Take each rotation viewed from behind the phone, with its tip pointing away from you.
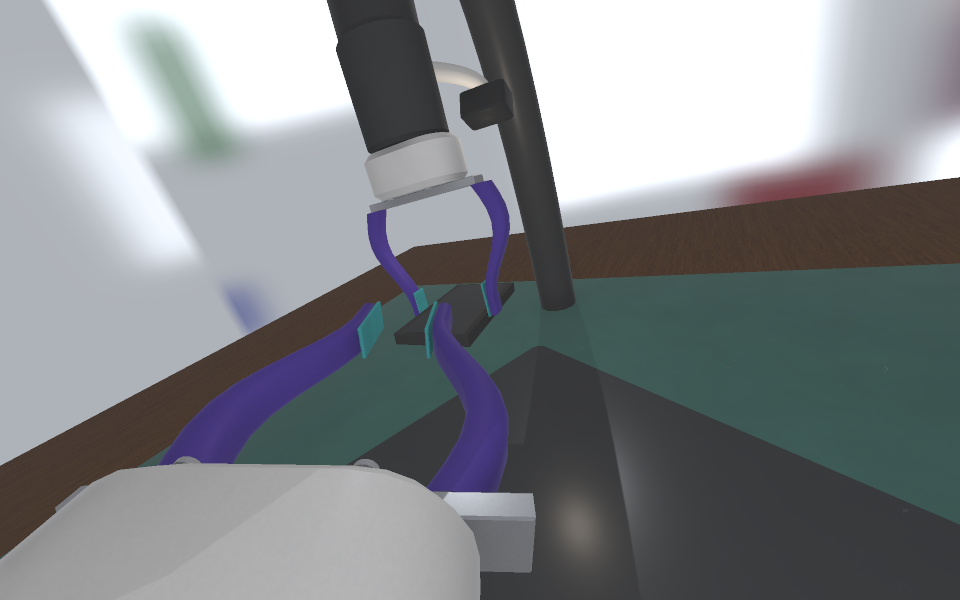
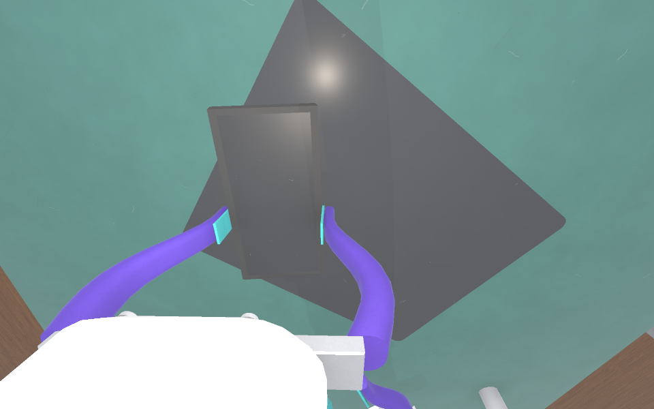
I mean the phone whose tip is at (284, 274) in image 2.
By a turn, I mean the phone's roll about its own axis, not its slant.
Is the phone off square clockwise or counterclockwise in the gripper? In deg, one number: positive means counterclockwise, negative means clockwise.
5
